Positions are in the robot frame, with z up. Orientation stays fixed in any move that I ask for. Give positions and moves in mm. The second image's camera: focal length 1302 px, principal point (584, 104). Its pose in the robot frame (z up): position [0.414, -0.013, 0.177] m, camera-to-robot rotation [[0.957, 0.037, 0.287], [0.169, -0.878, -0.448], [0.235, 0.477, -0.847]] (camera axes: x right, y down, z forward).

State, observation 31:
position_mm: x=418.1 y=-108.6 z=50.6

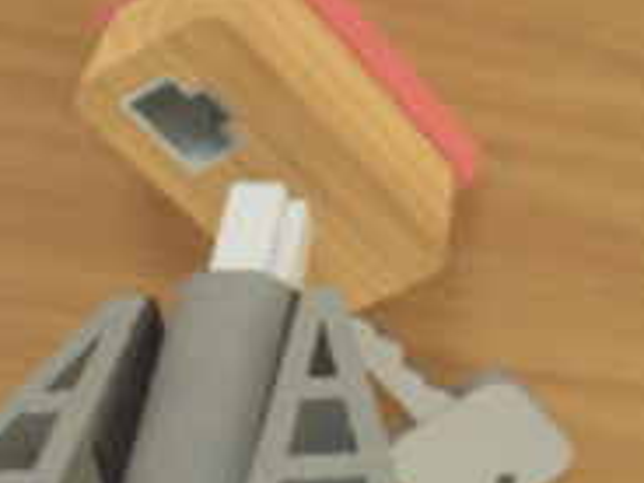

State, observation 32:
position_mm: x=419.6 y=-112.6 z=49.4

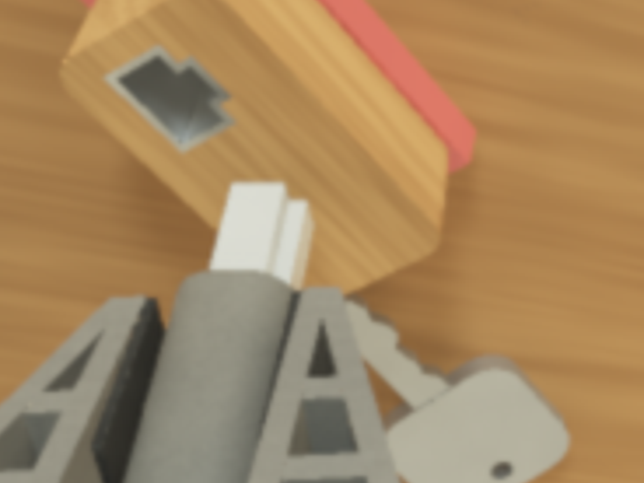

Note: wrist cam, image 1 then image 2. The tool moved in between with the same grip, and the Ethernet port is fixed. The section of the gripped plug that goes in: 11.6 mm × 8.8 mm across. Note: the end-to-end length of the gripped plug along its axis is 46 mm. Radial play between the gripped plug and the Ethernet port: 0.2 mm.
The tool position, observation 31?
x=418.1 y=-108.6 z=50.6
